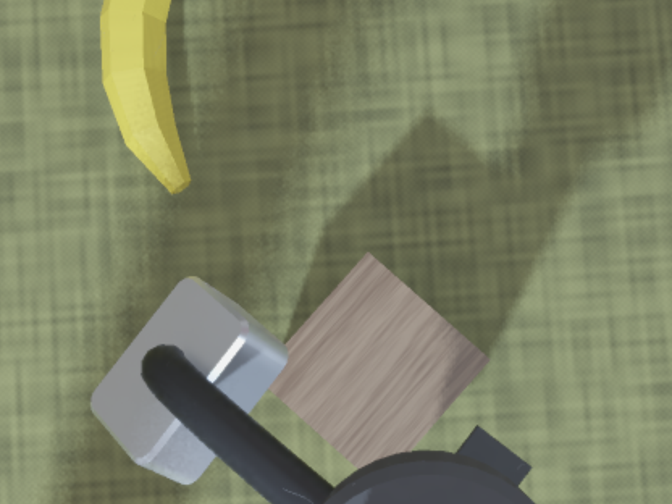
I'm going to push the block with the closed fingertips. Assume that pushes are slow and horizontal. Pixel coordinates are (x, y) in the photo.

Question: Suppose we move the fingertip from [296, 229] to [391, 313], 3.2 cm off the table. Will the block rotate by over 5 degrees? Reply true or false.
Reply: true
